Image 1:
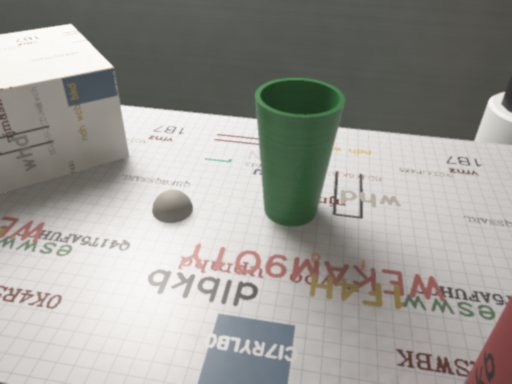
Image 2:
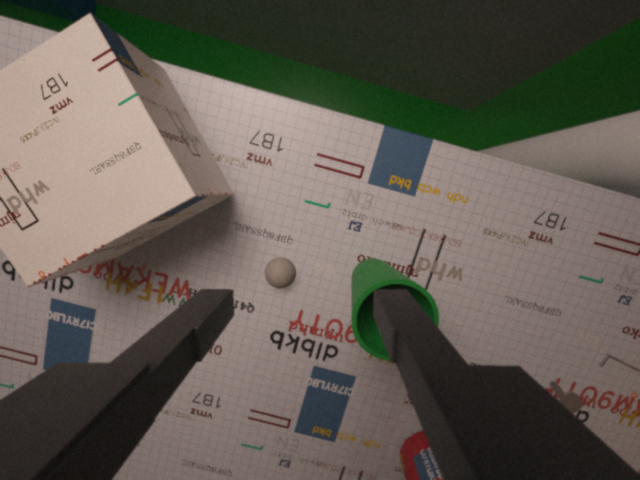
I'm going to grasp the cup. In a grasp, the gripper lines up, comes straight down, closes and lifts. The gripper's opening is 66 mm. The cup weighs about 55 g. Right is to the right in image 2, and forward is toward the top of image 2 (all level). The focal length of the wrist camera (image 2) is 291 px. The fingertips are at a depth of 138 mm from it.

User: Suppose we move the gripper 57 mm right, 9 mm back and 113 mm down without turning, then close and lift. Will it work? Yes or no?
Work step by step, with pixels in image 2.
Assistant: Open fingertips: (340, 263) and (417, 263)
Their height above the table: 55 mm
Way in: clear.
The fingers overlap it by 47 mm from their tips.
They meet a corner or a slope.
That's too steep for friction to hold.
Answer: No

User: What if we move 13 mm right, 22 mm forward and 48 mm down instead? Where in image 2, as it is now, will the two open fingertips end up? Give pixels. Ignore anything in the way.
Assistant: (276, 239) and (382, 239)

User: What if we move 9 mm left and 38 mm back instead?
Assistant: (219, 374) and (352, 375)
